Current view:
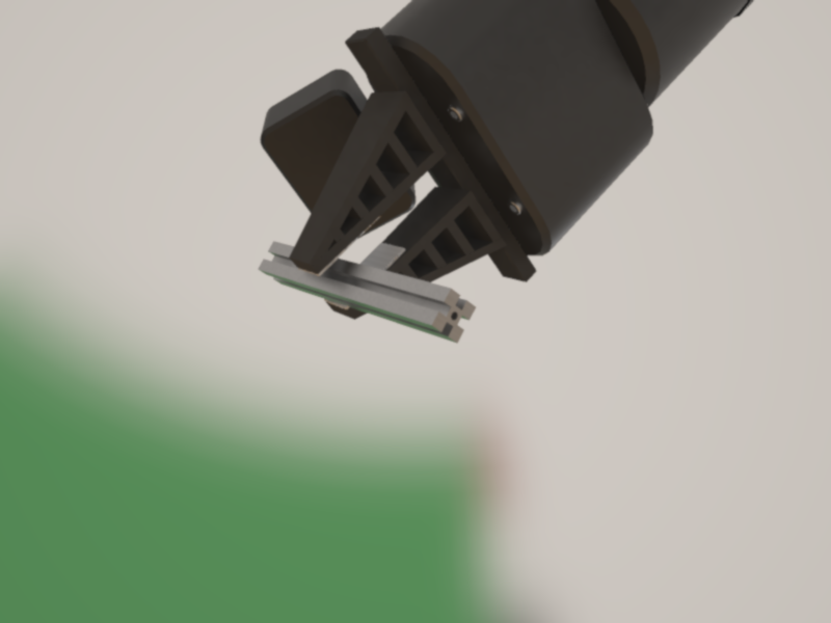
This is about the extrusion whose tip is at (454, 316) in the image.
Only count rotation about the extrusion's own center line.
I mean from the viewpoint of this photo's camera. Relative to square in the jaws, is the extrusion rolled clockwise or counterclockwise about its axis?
Counterclockwise
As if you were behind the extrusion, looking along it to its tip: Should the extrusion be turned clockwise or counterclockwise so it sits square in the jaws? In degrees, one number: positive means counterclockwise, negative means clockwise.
17
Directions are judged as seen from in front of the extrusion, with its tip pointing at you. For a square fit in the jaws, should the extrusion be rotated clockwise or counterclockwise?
Clockwise
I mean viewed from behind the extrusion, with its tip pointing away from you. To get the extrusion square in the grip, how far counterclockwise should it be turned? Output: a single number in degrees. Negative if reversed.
17
